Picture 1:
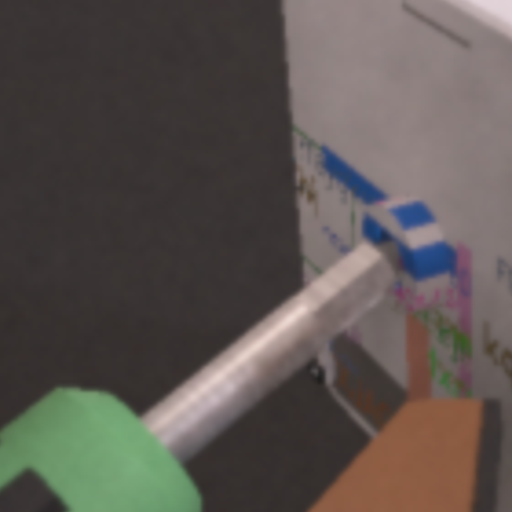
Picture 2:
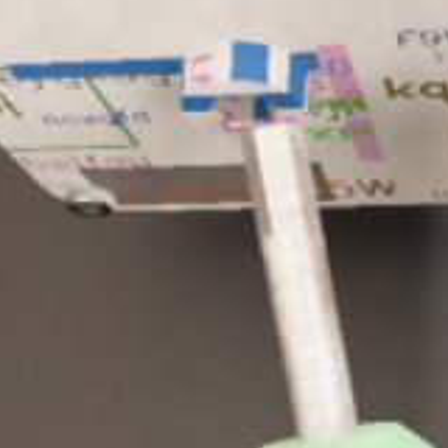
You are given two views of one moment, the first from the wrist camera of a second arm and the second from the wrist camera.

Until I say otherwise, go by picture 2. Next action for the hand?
Tilt the held driver's tail end 14° to the left and 17° toward the viewer, pivoting on its leading end. Turn it 9° anticlockwise, as seen from its tail end. Shift the held driver 3 mm to the left and 2 mm away from the viewer. Then slide it straight in.

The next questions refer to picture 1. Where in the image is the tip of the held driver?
[381, 263]

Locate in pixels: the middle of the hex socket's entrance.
[388, 259]

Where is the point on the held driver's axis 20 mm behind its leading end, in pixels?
[233, 384]

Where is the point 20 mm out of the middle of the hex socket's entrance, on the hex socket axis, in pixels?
[212, 309]

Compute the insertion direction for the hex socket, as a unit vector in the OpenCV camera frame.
[0.81, -0.28, 0.52]

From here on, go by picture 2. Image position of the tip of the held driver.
[270, 127]

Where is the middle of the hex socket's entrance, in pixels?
[244, 111]

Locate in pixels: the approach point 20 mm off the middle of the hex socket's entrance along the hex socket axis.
[235, 310]

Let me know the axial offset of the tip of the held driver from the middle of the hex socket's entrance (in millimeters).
2

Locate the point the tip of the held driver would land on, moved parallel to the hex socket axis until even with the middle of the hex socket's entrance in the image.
[271, 102]

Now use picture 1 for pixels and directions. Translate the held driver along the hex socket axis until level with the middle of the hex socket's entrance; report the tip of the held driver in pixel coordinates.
[402, 257]

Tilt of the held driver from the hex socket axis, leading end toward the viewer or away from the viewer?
Toward
